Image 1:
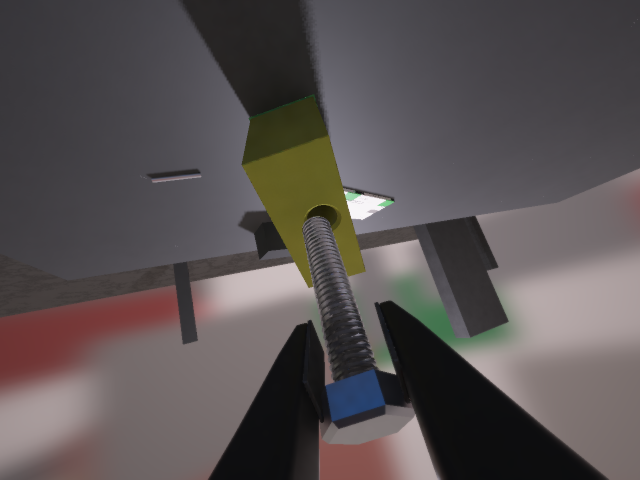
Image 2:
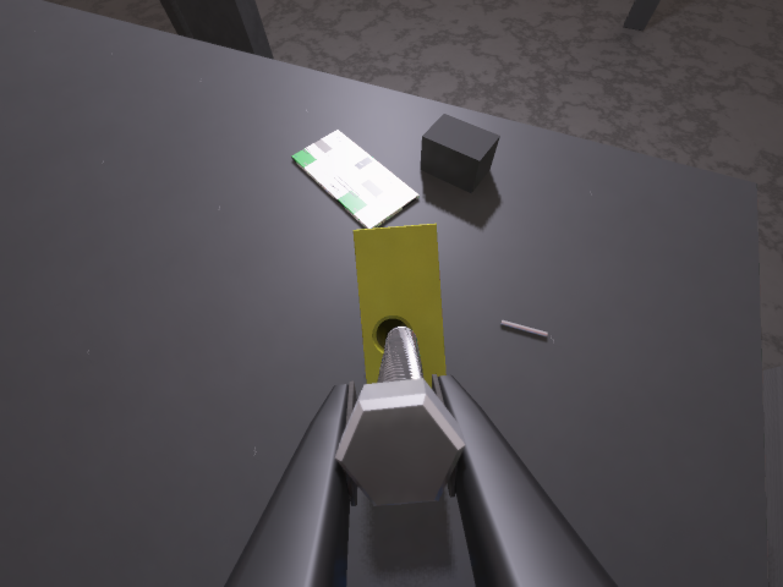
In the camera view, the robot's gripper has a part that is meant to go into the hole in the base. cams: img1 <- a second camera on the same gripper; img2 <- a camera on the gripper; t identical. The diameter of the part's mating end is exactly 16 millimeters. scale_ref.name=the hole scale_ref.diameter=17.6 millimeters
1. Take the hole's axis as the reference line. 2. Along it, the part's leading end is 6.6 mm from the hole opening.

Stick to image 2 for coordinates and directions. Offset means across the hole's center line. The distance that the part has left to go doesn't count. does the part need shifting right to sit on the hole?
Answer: no

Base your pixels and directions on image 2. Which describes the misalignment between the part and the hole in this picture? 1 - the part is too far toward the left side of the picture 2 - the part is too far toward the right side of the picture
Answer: 2

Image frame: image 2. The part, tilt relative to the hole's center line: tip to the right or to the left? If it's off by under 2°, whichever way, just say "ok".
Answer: Right

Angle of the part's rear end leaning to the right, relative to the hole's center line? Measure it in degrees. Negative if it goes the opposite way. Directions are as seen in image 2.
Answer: -2.9

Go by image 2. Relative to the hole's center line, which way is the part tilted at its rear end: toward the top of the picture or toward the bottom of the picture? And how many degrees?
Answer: Down, 1.1°

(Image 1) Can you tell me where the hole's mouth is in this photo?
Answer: (322, 219)

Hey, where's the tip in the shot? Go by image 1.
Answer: (316, 227)

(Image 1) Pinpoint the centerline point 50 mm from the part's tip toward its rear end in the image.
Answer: (335, 301)

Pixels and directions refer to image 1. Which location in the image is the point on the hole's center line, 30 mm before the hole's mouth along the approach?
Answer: (331, 257)

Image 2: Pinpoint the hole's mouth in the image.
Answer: (392, 335)

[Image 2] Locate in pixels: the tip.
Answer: (401, 341)

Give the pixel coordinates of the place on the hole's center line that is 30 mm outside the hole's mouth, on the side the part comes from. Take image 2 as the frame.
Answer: (394, 351)

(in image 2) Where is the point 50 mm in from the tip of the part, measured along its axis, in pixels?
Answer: (400, 378)

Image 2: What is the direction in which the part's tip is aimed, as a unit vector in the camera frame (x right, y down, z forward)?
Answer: [0.04, -0.11, 0.99]

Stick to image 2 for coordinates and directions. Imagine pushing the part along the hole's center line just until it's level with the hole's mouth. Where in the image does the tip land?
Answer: (401, 338)

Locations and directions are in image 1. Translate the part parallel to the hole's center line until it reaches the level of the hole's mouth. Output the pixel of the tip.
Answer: (314, 219)
